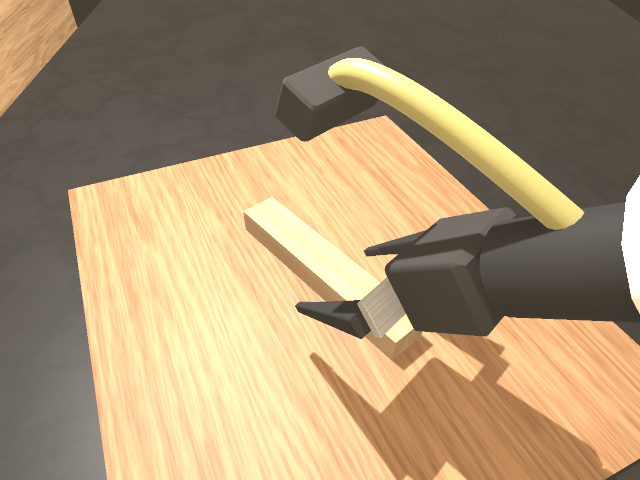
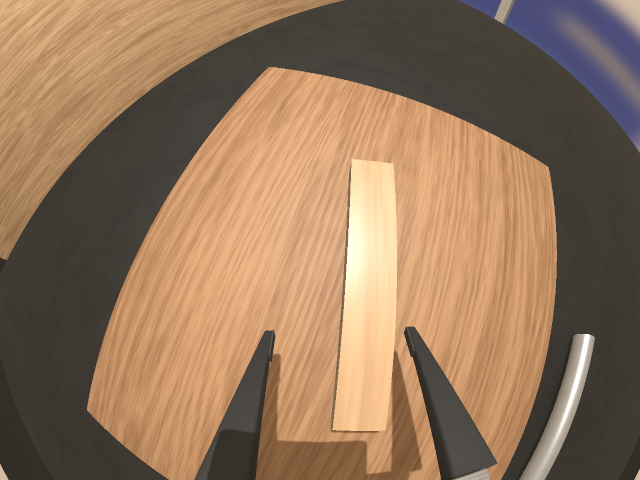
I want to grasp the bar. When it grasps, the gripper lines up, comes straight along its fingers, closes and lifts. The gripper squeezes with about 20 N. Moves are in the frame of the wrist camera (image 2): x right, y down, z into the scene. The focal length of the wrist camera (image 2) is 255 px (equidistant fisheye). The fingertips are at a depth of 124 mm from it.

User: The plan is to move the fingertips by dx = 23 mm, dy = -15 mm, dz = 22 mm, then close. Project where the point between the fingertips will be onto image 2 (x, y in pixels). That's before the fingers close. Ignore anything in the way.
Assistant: (377, 294)

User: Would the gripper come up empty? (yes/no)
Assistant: no

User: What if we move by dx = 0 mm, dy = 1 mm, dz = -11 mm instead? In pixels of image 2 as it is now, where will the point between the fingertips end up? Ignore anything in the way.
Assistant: (342, 344)

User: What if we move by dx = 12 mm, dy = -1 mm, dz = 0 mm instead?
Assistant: (363, 330)

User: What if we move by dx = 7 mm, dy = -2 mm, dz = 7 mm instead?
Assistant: (352, 325)

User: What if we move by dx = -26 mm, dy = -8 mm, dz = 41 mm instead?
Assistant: (296, 299)

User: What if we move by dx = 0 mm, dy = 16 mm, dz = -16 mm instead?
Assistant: (342, 375)

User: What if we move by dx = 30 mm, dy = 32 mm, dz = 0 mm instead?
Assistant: (392, 381)
